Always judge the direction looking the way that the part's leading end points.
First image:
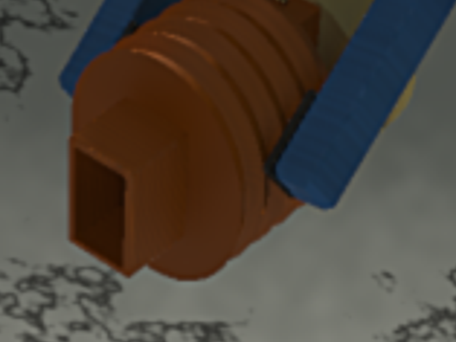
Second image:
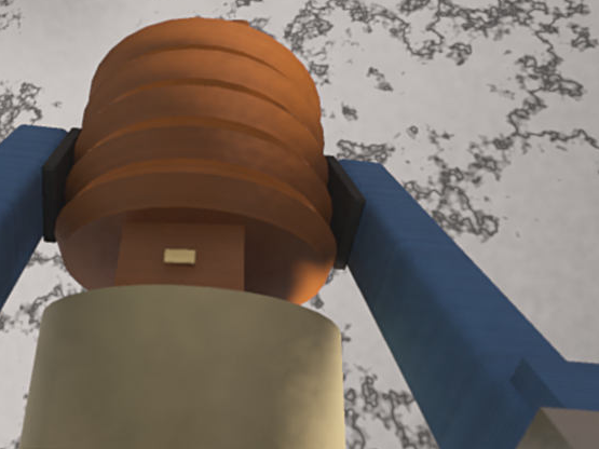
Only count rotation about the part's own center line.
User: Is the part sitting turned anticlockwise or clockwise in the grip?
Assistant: anticlockwise

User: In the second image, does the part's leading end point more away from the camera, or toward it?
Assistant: away

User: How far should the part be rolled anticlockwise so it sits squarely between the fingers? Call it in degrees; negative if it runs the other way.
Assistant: -9
